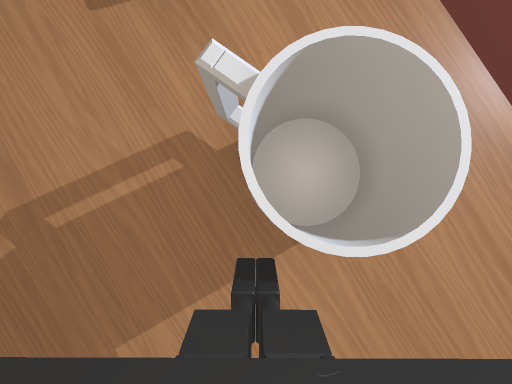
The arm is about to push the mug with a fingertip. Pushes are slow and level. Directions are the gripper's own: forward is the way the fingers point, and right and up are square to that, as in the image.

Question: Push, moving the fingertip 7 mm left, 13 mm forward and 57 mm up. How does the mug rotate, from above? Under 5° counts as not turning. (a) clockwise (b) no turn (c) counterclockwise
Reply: a
